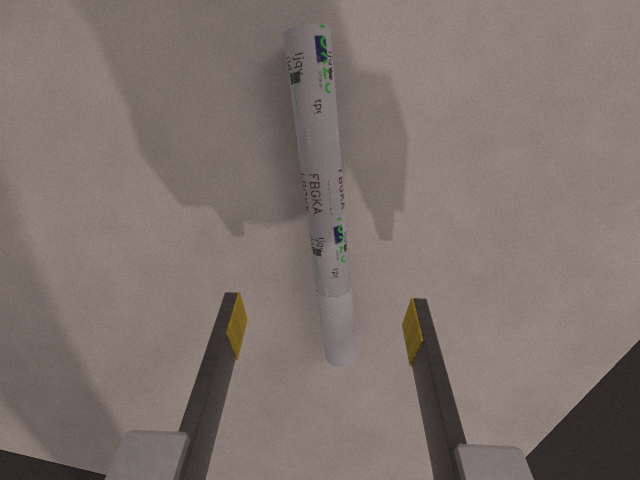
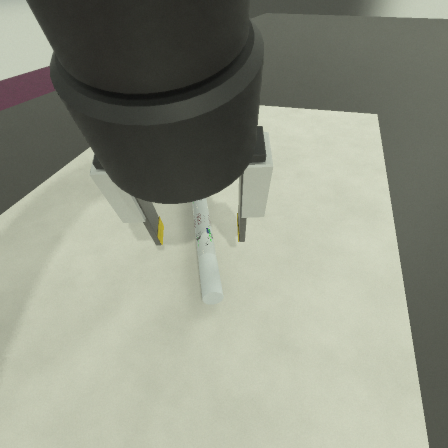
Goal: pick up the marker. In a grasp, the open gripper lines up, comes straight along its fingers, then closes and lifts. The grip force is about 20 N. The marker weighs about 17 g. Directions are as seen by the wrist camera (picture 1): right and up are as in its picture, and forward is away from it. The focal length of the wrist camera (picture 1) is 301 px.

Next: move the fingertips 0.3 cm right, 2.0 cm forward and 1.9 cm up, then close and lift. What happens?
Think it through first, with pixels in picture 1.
Open fingertips: [261, 253] and [400, 257]
Their height above the table: 0.8 cm
Way in: clear.
The fingers overlap it by 1.2 cm from their tips.
Width at the pads: 1.7 cm
Once gripped, the pads press on it head-on.
Weight: about 17 g
Center of mass: [327, 227]
The pads can hold that.
Answer: It's held firmly, and lifts cleanly.

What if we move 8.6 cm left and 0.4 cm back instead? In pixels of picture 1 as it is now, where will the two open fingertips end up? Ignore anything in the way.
[5, 308] and [170, 314]
